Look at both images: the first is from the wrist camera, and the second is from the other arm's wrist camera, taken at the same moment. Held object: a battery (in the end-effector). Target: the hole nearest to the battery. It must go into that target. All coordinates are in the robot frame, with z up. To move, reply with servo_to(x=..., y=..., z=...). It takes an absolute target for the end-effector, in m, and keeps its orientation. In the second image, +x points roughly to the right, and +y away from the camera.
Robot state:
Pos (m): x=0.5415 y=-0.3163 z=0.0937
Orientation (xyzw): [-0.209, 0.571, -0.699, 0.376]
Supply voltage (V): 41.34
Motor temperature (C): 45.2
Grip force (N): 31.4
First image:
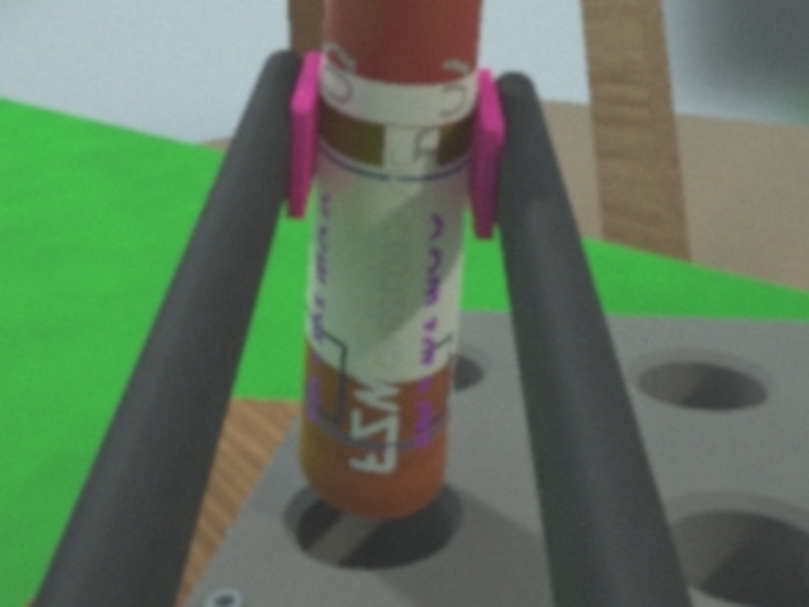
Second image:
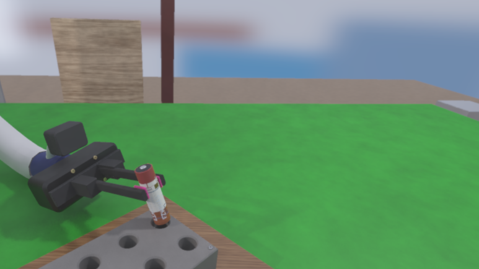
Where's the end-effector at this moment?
x=0.5415 y=-0.3163 z=0.0937
